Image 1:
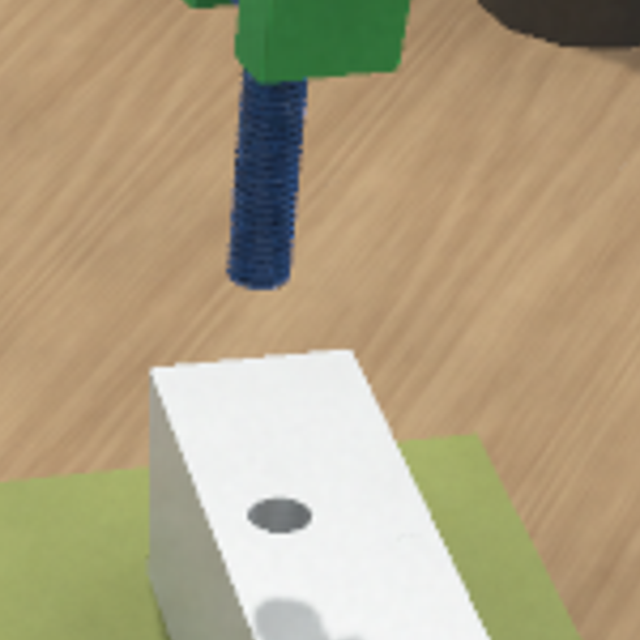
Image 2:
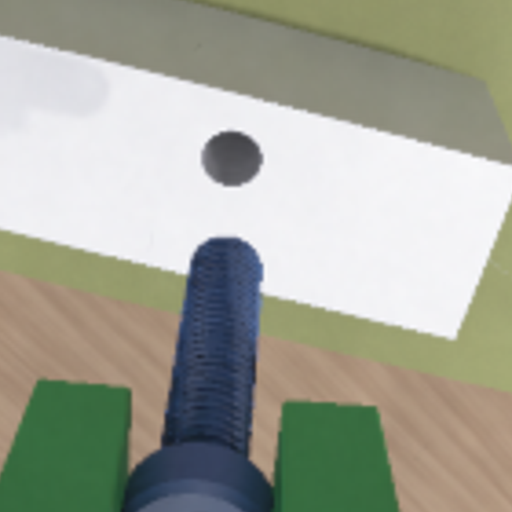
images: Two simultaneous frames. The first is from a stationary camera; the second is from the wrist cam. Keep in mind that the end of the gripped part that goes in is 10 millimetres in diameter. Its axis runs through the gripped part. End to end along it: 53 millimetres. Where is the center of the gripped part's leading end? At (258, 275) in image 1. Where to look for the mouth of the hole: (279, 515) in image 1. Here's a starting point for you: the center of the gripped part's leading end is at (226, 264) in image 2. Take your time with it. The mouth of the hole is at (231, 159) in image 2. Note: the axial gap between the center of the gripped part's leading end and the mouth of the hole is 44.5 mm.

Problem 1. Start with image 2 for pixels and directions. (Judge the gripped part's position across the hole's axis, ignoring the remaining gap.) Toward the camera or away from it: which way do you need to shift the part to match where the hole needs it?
Away
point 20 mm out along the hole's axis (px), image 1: (283, 408)
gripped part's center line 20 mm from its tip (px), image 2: (216, 352)
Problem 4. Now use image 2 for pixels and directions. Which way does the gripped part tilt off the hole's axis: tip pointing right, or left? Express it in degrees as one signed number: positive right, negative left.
1
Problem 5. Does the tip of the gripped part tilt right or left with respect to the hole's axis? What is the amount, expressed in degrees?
1° right
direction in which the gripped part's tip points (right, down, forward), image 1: [-0.09, 0.81, 0.58]
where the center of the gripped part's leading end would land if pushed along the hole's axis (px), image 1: (251, 520)
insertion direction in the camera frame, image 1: [-0.04, 0.82, 0.58]
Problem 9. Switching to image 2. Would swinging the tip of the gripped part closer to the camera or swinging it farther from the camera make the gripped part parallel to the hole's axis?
farther
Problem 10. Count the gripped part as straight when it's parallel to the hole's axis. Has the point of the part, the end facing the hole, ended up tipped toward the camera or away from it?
Toward the camera
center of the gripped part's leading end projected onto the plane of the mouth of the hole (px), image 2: (235, 133)
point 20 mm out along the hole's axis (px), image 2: (228, 213)
